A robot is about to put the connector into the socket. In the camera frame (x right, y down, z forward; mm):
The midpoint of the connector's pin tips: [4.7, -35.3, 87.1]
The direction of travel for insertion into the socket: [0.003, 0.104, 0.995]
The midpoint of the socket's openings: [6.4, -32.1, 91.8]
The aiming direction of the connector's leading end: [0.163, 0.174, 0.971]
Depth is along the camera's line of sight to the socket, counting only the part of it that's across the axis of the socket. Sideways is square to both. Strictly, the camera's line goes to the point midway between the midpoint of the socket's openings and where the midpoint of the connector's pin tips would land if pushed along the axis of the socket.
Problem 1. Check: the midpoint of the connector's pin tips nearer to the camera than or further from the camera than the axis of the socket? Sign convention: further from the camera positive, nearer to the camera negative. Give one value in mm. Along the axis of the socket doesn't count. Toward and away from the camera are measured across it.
2.4
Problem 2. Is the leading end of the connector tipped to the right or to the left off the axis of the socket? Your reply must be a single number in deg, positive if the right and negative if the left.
9.6
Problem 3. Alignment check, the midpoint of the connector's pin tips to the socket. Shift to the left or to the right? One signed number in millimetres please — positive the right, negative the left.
2.1
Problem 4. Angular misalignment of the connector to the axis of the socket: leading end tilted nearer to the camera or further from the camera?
Nearer
